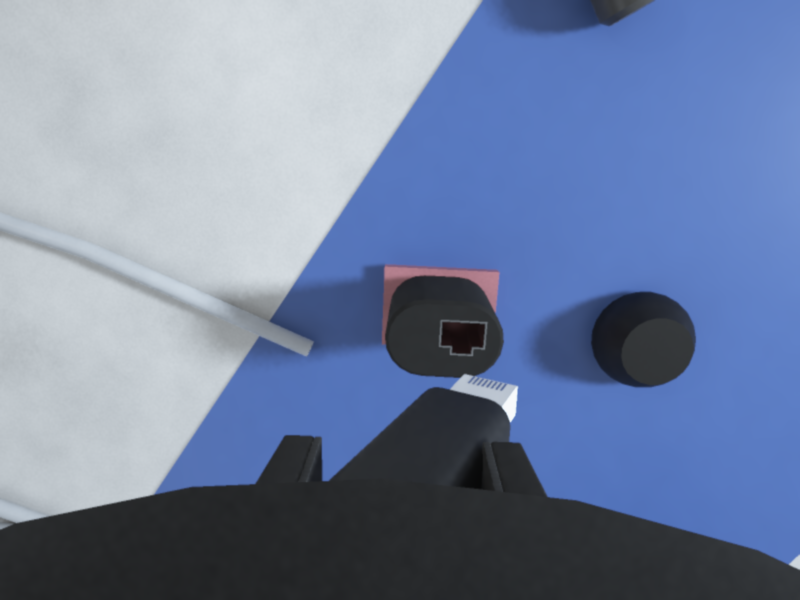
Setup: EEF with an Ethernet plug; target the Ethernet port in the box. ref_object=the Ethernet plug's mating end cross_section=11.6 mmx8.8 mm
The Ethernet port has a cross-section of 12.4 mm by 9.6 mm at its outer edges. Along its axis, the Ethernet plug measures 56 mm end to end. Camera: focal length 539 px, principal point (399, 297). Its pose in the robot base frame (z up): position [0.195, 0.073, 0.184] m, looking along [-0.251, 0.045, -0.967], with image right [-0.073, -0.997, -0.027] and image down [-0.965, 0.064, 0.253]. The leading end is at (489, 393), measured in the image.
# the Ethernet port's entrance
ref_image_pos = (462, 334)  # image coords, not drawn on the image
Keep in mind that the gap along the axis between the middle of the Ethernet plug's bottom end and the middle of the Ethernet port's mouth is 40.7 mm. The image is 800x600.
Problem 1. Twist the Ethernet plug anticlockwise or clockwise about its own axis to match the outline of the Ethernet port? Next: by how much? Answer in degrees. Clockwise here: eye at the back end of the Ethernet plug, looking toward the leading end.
1° clockwise
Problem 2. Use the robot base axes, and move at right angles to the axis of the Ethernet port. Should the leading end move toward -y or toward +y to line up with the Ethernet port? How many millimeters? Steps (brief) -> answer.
Move to the right ≈ -2.3 mm, along [0.22, -0.97, 0.00]
Move away from the viewer ≈ -0.1 mm, along [-0.97, -0.22, 0.00]
y: -2.3 × -0.97 + -0.1 × -0.22 = 2.3 mm
Answer: 2.3 mm +y
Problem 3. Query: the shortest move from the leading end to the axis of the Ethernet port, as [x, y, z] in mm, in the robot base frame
[-0.4, 2.2, 0.0]
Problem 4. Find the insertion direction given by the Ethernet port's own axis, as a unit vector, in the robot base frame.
[0.00, 0.00, -1.00]
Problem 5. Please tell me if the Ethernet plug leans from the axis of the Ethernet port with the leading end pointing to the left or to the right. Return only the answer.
Right
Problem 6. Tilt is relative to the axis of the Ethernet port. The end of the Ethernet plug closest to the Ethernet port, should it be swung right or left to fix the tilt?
It should be swung left.
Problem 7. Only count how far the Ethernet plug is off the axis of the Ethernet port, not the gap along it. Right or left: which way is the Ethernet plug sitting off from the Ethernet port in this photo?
right
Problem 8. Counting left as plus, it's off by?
-2.3 mm
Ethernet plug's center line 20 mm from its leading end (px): (453, 438)
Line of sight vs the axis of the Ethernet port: 19°
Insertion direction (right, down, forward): [0.03, -0.25, 0.97]
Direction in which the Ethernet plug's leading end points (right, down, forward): [0.47, -0.25, 0.85]
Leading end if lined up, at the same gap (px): (479, 395)
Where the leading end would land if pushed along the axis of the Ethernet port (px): (470, 332)
